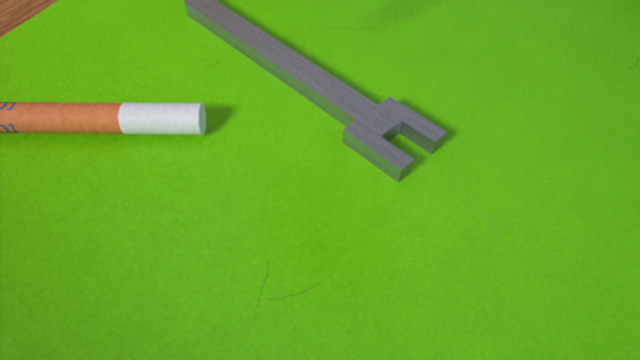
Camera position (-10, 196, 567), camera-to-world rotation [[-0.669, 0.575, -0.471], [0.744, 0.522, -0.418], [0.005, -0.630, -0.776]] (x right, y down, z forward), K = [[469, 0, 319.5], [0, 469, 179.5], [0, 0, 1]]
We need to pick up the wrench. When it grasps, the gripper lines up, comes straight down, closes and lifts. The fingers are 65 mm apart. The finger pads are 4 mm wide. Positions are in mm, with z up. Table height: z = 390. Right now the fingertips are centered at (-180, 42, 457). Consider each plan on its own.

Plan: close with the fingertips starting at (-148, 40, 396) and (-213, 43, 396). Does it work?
Yes.

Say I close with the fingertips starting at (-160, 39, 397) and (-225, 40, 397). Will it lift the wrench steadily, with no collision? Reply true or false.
false

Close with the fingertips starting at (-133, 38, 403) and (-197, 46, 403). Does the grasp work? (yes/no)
no
